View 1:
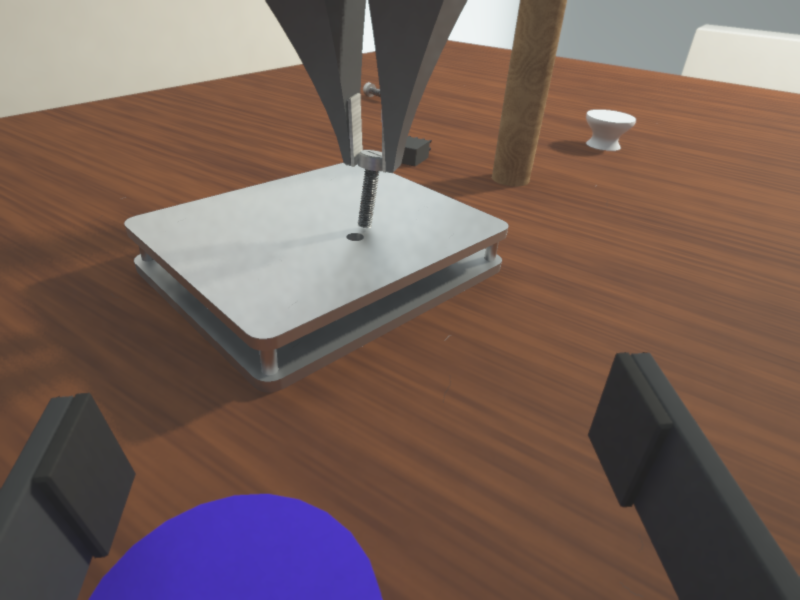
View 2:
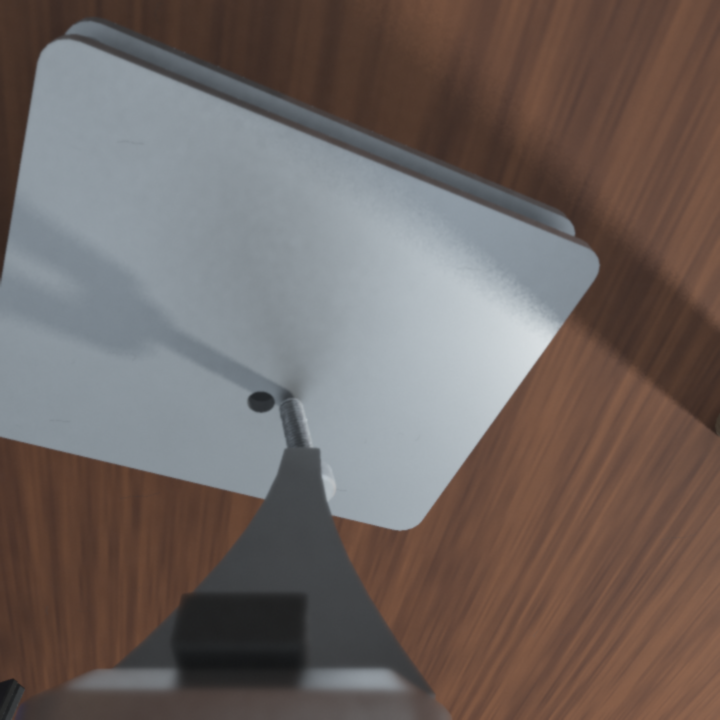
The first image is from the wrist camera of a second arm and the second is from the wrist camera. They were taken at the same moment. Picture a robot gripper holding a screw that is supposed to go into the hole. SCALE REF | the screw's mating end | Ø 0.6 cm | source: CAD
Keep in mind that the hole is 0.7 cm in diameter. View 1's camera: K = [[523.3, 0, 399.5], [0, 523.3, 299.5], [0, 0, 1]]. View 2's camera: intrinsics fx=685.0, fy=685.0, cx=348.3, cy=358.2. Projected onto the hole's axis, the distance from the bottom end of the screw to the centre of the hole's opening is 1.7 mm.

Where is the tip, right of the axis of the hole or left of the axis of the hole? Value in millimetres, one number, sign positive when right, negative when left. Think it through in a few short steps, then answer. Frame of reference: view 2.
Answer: Tip at (290, 406), hole at (260, 402)
Gap along the axis ≈ 1.7 mm
Pushed straight in, it lands at (290, 402)
Its miss has a component of 29.6 px right
Scale that way ≈ 4.02 px/mm
Offset = 29.6 / 4.02 = 7.4 mm
=> +7.4

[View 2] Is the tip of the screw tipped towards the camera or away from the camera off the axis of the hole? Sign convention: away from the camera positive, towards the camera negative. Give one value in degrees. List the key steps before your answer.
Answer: Tip at (290, 406)
10 mm back along its center line: (297, 434)
If it were straight, that would be at (290, 433)
The difference has a component of 1.3 px away from the camera
At about 3.14 px/mm, that's 1.3 / 3.14 = 0.4 mm
Its tail end leans asin(0.4 / 10) = 2° that way, so its tip points towards the camera
=> -2

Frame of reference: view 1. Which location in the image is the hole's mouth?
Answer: (355, 236)

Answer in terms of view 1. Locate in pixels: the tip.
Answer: (364, 225)

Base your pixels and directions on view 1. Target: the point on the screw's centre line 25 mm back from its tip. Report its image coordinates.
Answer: (373, 162)

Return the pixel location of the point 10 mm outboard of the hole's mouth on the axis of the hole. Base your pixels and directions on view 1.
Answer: (355, 213)

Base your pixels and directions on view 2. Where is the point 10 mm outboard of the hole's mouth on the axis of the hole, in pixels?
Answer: (259, 429)

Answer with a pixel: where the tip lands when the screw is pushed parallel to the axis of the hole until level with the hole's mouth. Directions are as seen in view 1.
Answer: (364, 229)

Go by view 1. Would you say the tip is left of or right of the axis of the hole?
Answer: Right

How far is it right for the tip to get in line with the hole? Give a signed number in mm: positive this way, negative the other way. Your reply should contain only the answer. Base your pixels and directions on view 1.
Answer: -3.5
